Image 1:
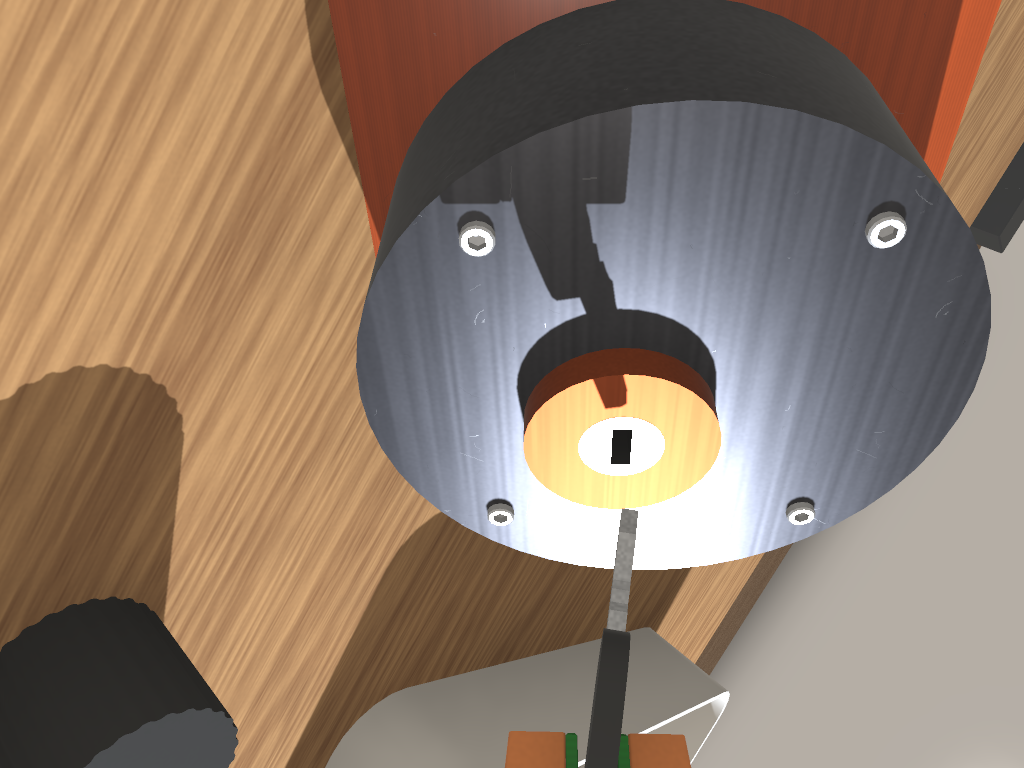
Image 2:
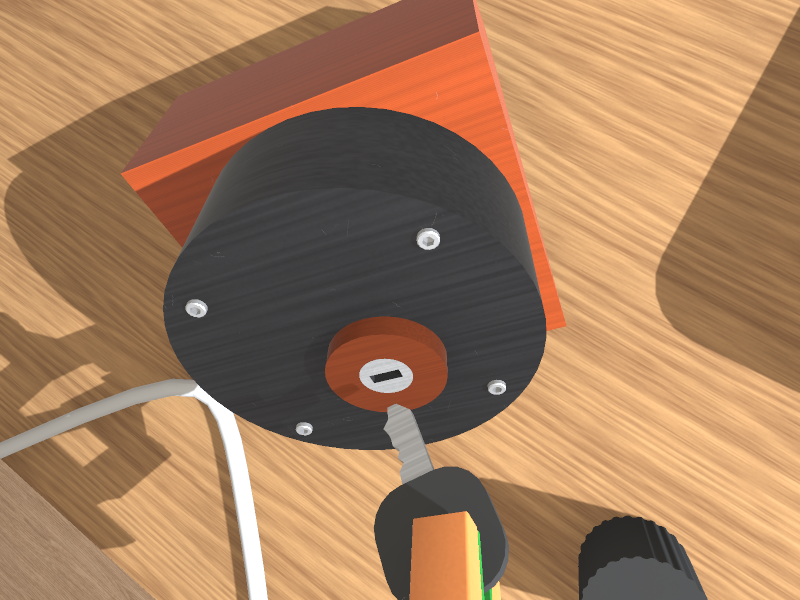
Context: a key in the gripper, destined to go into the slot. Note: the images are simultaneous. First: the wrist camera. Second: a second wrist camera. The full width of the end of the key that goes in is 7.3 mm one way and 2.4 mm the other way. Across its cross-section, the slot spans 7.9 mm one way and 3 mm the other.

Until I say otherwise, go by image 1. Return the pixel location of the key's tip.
[629, 512]
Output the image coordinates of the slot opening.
[621, 447]
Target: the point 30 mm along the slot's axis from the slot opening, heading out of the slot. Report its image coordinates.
[636, 619]
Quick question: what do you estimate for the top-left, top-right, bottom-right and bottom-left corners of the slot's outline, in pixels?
[612, 429], [632, 429], [629, 464], [610, 464]
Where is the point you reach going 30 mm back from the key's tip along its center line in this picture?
[604, 726]
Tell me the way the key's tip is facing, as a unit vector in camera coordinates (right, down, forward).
[0.18, -0.85, 0.49]
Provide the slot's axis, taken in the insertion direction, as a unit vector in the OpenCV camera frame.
[0.03, -0.68, 0.73]
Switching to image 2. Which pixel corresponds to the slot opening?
[386, 376]
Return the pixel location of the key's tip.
[393, 407]
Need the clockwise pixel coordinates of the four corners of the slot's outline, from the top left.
[369, 376], [398, 369], [403, 376], [374, 383]
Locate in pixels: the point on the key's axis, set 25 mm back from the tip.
[429, 508]
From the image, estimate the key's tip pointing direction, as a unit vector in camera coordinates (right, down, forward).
[-0.30, -0.68, 0.67]
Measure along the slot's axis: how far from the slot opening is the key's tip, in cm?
1.05 cm
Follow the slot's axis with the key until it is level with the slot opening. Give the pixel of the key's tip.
[395, 372]
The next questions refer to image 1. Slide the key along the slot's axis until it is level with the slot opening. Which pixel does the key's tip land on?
[624, 458]
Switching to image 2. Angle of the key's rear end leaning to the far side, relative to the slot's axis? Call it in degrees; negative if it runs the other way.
1.8
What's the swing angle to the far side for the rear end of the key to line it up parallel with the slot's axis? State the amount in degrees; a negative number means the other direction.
-1.8
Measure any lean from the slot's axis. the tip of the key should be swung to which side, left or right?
right
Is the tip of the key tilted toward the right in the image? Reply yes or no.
no
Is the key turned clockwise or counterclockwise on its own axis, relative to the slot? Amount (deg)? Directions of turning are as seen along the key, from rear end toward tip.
clockwise, 1.5°
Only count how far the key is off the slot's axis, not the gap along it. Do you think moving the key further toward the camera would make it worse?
Yes
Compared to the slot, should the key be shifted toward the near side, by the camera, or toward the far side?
Toward the far side, 1.7 mm.
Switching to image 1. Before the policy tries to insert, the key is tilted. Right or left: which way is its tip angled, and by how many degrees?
Right, 11.1 degrees
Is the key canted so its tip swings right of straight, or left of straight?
Right
